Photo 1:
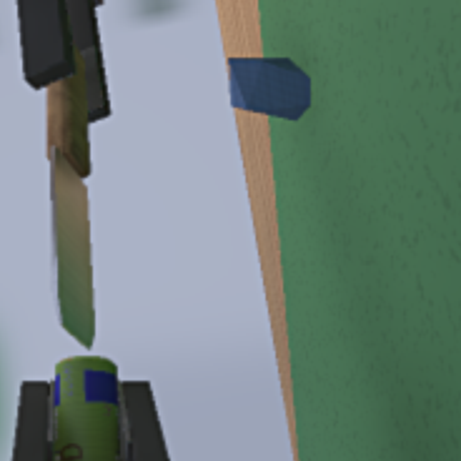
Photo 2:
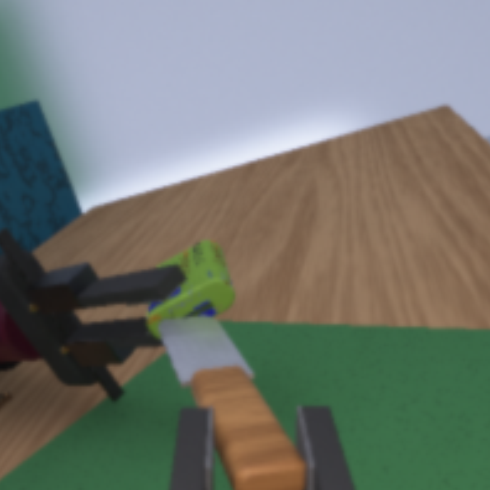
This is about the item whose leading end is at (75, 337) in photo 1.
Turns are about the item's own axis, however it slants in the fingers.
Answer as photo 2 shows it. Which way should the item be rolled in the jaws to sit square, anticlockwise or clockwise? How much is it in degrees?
1° clockwise

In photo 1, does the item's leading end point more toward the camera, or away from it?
Toward
